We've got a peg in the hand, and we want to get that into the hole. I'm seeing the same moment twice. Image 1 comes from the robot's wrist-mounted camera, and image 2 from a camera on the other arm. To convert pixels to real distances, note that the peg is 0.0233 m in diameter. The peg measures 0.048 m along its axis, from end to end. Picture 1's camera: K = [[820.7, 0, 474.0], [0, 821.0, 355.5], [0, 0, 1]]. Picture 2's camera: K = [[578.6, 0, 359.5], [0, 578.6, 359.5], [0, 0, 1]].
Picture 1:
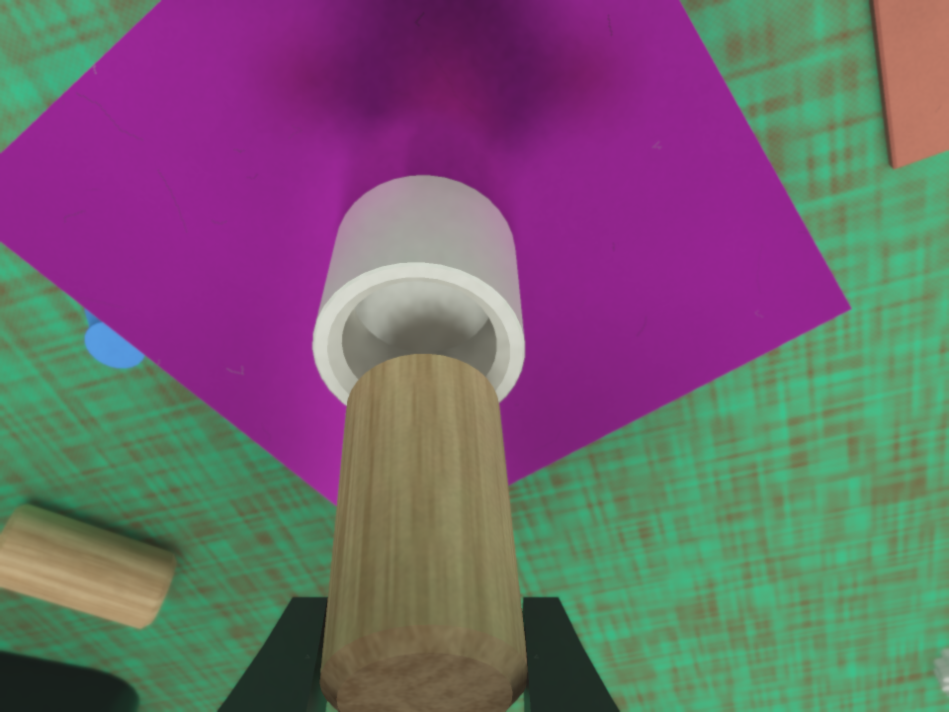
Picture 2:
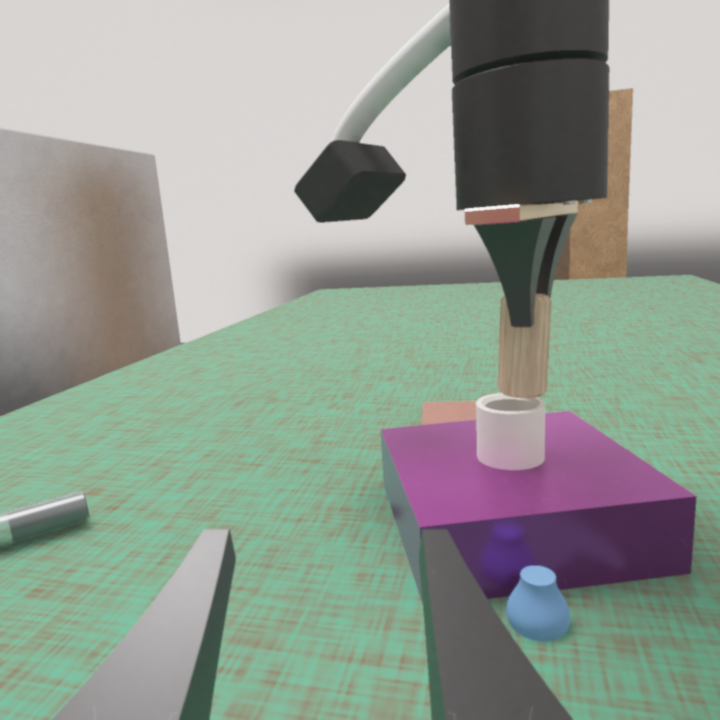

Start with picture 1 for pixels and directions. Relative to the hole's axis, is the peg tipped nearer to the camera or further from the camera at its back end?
Further
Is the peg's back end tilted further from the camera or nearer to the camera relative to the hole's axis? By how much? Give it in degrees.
2° further
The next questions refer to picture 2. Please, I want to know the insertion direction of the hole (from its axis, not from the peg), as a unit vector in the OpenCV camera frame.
[0.06, 0.97, 0.23]
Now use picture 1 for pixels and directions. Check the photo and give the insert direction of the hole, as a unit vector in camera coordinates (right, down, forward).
[-0.01, -0.62, 0.79]
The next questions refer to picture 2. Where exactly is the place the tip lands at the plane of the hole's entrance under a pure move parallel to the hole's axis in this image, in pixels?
(521, 403)
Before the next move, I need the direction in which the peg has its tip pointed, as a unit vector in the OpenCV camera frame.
[0.02, 0.98, 0.21]
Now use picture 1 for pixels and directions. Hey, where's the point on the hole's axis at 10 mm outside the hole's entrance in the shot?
(416, 396)
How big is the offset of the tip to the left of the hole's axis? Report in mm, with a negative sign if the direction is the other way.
-1.1
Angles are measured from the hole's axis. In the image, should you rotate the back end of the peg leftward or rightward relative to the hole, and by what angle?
Leftward, 2°
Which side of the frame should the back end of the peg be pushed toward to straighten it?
Left
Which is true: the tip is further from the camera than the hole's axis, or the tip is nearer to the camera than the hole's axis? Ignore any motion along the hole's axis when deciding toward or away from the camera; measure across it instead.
Further
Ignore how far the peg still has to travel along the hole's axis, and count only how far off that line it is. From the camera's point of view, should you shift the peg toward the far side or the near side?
The near side
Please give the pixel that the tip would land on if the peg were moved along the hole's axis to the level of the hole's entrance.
(424, 382)
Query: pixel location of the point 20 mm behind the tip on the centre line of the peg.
(423, 504)
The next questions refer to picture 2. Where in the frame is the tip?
(521, 393)
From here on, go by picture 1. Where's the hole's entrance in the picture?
(419, 354)
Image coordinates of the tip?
(423, 403)
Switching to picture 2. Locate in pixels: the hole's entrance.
(510, 402)
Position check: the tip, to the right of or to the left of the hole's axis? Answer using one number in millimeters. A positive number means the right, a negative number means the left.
5.5
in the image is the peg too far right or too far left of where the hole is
too far right
